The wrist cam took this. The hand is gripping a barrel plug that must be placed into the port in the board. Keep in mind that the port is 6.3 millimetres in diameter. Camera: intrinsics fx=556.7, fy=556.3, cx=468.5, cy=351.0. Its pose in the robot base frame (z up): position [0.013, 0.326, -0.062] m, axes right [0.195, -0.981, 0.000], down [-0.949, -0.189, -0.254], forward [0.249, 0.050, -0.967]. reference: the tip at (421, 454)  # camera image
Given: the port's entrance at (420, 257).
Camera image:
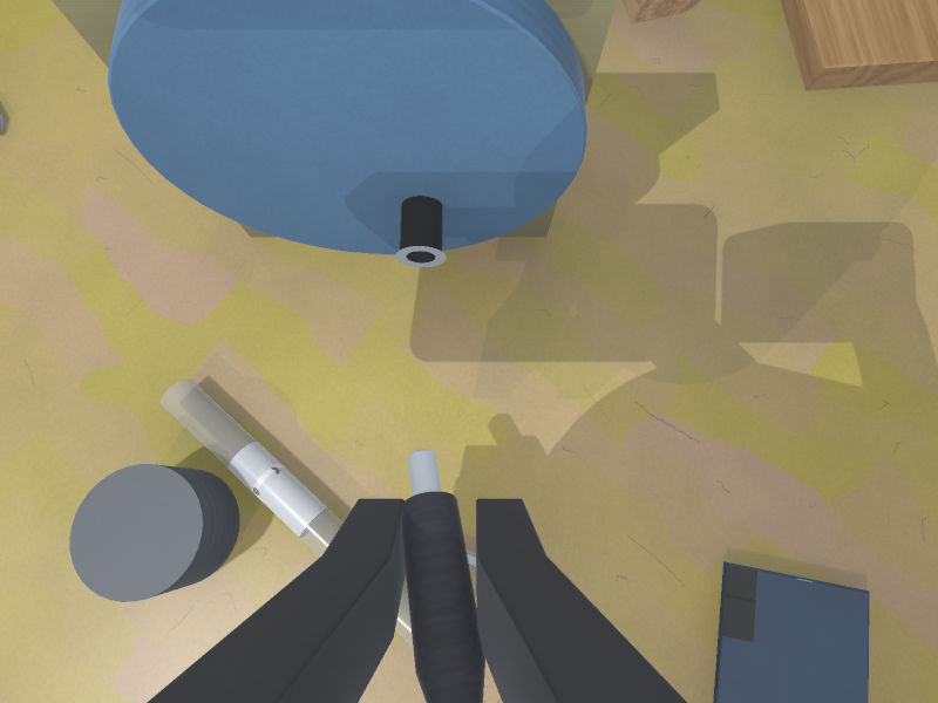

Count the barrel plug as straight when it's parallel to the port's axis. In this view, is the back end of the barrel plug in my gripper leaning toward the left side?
No
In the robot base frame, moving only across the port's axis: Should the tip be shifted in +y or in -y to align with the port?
+y
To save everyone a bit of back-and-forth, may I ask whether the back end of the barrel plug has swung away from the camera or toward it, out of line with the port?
Toward
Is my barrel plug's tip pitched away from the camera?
Yes.
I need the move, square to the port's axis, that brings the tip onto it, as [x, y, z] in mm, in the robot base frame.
[-0.2, 1.0, 0.4]
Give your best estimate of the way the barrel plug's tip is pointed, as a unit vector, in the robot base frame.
[0.83, 0.34, -0.45]
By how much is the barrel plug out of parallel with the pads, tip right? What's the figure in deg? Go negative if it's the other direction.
-10
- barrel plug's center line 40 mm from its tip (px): (453, 684)
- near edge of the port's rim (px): (421, 250)
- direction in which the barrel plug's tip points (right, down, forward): [-0.18, -0.74, 0.65]
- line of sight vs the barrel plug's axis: 59 deg
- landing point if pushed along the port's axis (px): (425, 257)
